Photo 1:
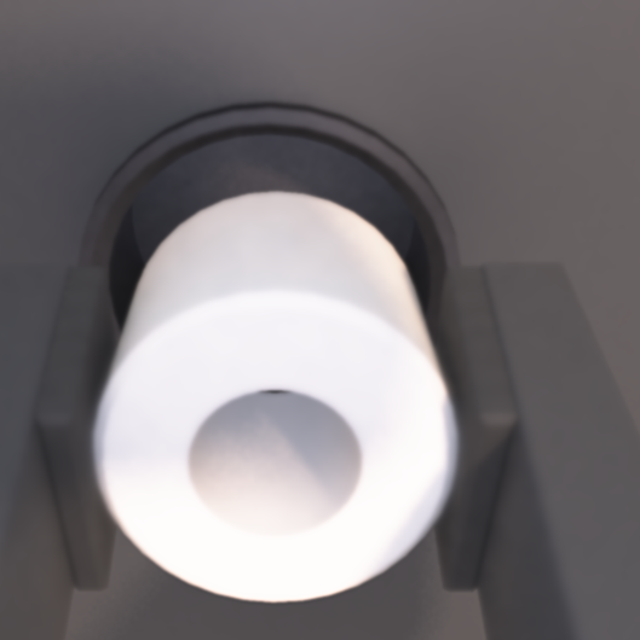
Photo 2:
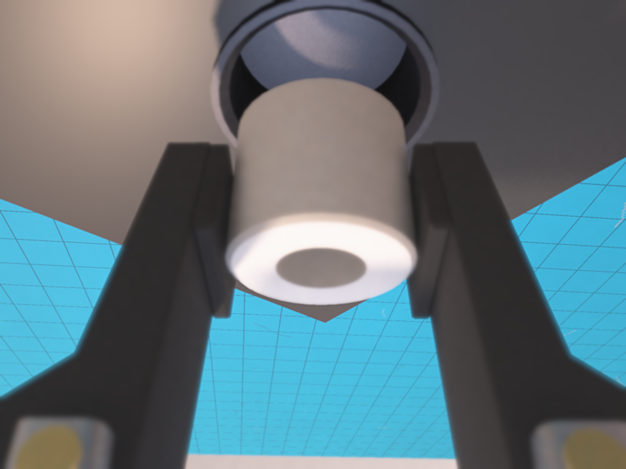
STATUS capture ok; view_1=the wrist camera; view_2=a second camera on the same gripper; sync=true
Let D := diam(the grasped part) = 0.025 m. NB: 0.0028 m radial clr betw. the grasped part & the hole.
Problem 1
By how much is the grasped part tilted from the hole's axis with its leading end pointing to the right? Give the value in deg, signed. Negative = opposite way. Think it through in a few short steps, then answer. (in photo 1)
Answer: Leading end at (275, 332)
20 mm back along its center line: (275, 451)
If it were straight, that would be at (269, 475)
The difference has a component of 4.5 px to the right
At about 14.15 px/mm, that's 4.5 / 14.15 = 0.3 mm
Its back end leans asin(0.3 / 20) = 1° that way, so its leading end points to the left
Answer: -1

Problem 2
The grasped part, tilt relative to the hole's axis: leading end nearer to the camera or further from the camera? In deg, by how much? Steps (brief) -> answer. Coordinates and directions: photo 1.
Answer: Leading end at (275, 332)
20 mm back along its center line: (275, 451)
If it were straight, that would be at (269, 475)
The difference has a component of 23.5 px nearer to the camera
At about 11.13 px/mm, that's 23.5 / 11.13 = 2.1 mm
Its back end leans asin(2.1 / 20) = 6° that way, so its leading end points further from the camera
Answer: further, 6°

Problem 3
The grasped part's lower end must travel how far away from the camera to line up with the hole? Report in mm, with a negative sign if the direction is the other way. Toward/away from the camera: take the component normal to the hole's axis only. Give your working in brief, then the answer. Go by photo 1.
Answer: Photo 1: leading end at (275, 332), hole at (268, 299)
Photo 2: leading end at (321, 140), hole at (325, 104)
Let g be the gap along the axis, d the offset away from photo 1's camera, and s the offset to the right in photo 1
s ≈ 0.7 mm
In photo 1 it looks 2.8 mm out along the axis: 0.48 g + 0.88 d - 0.01 s = 2.8
In photo 2 it looks 5.3 mm out along the axis: 0.64 g - 0.77 d - 0.06 s = 5.3
Solving: g = 7.4 mm, d = -0.8 mm
Answer: 0.8

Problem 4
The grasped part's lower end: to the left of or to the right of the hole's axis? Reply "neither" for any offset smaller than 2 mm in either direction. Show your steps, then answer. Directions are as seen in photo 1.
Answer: Leading end at (275, 332), hole at (268, 299)
Gap along the axis ≈ 7.4 mm
Pushed straight in, it lands at (276, 292)
Its miss has a component of 7.9 px to the right
Scale that way ≈ 10.67 px/mm
Offset = 7.9 / 10.67 = 0.7 mm
Answer: neither
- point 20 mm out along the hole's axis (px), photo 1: (261, 423)
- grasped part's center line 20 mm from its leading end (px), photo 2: (321, 256)
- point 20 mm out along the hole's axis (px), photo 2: (328, 200)
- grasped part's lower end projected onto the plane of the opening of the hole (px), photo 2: (320, 108)
